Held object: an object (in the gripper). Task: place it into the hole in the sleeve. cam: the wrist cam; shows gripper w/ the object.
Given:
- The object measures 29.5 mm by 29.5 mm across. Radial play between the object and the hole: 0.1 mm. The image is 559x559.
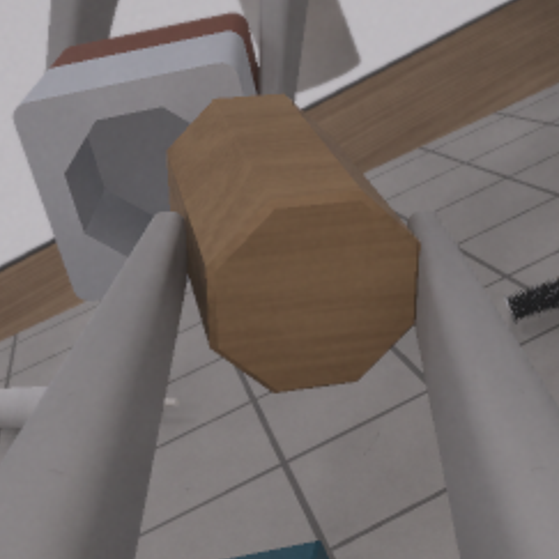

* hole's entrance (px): (151, 188)
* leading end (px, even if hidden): (250, 174)
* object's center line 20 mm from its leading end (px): (274, 217)
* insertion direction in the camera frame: [-0.01, -0.42, 0.91]
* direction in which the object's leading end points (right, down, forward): [-0.24, -0.39, 0.89]
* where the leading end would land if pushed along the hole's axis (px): (251, 165)
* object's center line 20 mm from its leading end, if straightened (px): (245, 221)
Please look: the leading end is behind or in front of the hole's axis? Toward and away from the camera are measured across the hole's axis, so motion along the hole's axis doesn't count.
in front
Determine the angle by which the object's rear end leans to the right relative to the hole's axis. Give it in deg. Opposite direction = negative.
13
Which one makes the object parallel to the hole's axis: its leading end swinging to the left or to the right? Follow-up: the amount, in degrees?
right, 13 degrees
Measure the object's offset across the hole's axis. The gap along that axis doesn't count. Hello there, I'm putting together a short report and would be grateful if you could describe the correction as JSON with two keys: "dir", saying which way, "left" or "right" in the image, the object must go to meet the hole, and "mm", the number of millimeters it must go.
{"dir": "left", "mm": 17}
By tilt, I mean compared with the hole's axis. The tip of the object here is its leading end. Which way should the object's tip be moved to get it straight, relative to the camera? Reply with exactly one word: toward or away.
toward
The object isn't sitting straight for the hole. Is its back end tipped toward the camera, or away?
Toward
